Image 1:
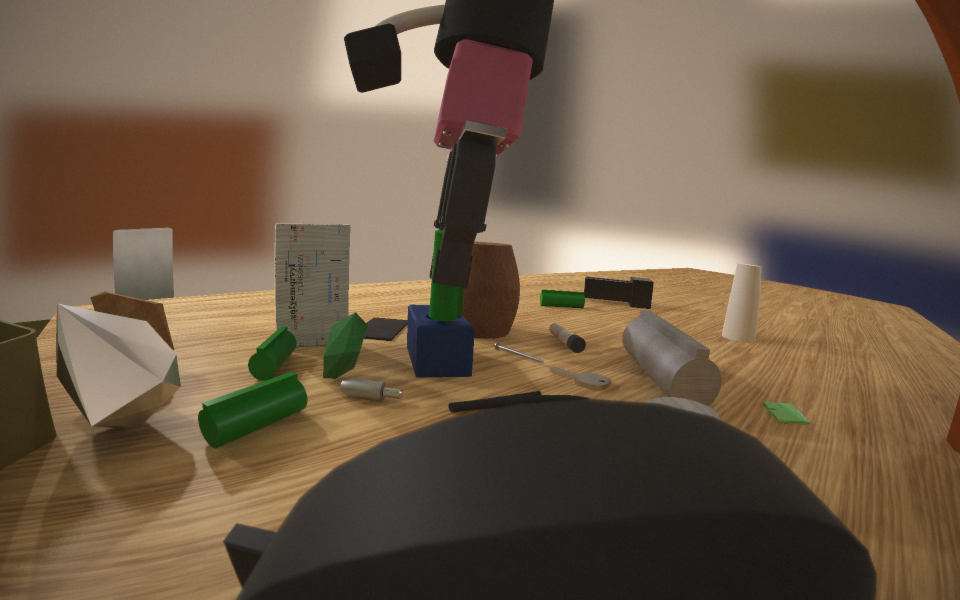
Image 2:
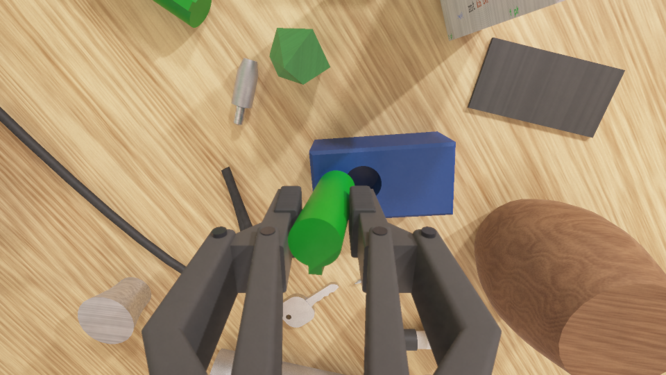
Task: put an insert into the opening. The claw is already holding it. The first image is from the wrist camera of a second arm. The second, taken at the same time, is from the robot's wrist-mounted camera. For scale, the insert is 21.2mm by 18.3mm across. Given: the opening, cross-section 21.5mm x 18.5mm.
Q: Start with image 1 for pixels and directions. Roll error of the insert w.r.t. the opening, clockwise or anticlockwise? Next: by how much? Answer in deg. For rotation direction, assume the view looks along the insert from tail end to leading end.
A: clockwise, 4°

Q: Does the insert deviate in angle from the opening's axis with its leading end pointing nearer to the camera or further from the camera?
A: further

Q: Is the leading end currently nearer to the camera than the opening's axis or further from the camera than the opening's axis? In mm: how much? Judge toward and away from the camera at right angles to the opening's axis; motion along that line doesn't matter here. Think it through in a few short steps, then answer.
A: Image 1: leading end at (442, 316), opening at (438, 317)
Image 2: leading end at (336, 188), opening at (362, 184)
Let g be the gap along the axis, d the offset away from image 1's camera, and s the offset to the right in image 1
s ≈ 2.6 mm
In image 1 it looks 0.4 mm out along the axis: 0.98 g + 0.22 d = 0.4
In image 2 it looks -13.1 mm across the axis (right is positive): 0.96 d - 0.28 s = -13.1
Solving: g = 3.3 mm, d = -12.9 mm
Answer: nearer, 12.9 mm

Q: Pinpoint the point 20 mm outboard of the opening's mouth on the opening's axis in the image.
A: (440, 288)

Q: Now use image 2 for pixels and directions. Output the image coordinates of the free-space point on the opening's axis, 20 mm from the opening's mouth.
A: (365, 197)

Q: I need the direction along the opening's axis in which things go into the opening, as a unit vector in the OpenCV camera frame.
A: [0.04, -0.31, 0.95]

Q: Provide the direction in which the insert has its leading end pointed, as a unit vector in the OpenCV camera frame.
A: [0.15, -0.32, 0.94]

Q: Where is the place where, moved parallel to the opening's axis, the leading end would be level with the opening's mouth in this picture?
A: (336, 186)

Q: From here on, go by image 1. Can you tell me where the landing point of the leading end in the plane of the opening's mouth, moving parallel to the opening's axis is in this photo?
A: (442, 321)

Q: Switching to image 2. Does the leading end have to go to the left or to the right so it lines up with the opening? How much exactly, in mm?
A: right, 13.1 mm
